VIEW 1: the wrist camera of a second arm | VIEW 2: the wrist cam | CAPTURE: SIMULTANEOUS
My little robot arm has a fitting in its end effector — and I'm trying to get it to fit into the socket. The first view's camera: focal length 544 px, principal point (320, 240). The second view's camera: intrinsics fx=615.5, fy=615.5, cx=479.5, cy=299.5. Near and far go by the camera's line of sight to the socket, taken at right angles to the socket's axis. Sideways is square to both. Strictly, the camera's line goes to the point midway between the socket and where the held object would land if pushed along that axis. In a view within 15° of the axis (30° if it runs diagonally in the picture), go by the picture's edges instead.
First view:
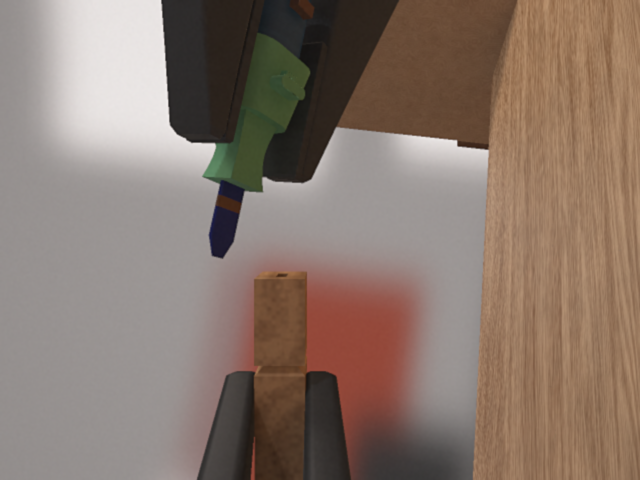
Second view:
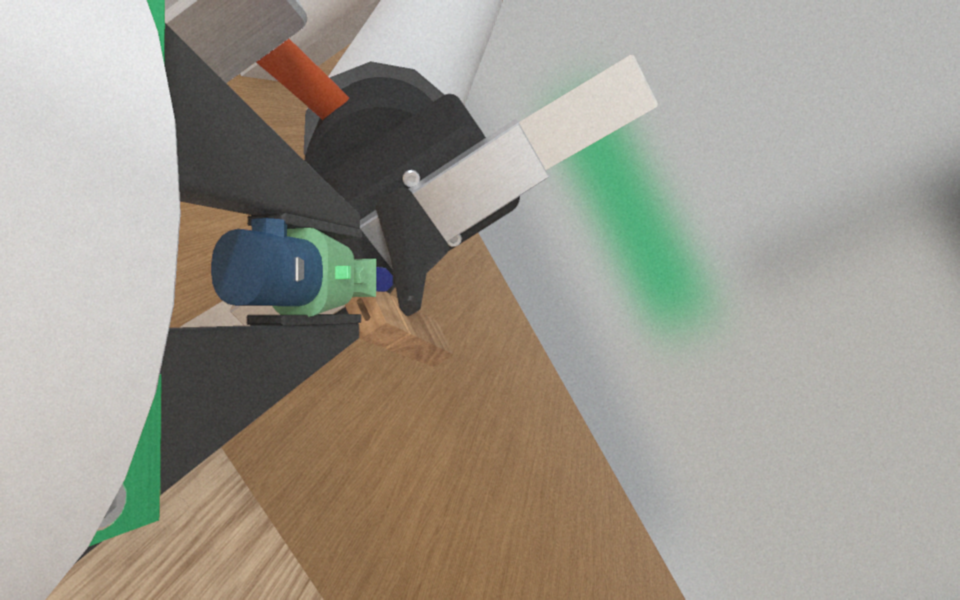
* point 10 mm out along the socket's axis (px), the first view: (282, 205)
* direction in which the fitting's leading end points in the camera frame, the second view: [0.38, 0.02, 0.92]
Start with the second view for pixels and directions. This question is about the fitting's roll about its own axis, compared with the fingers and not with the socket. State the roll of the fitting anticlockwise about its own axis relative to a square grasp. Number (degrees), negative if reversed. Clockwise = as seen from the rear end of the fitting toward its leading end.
0
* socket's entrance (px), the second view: (363, 309)
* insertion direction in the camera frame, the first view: [0.00, 1.00, 0.03]
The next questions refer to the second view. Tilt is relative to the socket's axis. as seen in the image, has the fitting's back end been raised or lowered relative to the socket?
it's been lowered.
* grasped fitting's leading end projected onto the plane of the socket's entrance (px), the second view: (396, 283)
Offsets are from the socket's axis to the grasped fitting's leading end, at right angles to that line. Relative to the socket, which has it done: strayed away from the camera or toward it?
toward
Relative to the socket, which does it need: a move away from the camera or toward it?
away
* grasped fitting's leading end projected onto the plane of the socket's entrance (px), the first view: (217, 275)
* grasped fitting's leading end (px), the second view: (391, 280)
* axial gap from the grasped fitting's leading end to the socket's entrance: 3 mm
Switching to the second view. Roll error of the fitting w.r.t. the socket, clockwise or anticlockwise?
clockwise
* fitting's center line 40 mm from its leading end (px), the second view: (254, 268)
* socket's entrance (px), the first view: (282, 275)
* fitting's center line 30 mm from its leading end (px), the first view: (260, 58)
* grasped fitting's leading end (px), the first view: (217, 257)
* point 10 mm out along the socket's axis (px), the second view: (340, 298)
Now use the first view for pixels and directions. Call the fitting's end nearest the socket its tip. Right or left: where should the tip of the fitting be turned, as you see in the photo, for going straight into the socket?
right
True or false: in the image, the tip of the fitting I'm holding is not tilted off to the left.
False
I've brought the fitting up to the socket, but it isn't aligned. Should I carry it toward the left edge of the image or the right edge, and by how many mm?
The right edge, 9 mm
